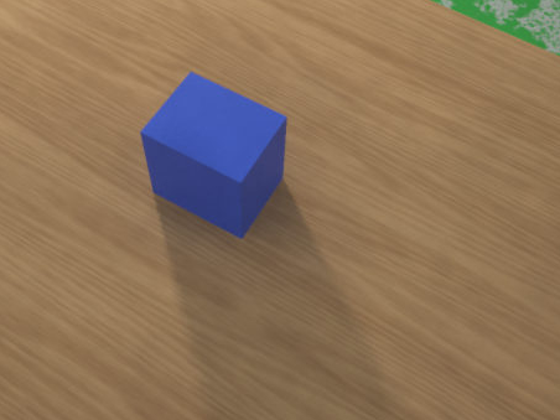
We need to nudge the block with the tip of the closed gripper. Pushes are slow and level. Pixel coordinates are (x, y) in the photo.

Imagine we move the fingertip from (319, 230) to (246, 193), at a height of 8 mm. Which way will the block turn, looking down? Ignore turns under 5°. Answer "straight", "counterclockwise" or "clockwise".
straight
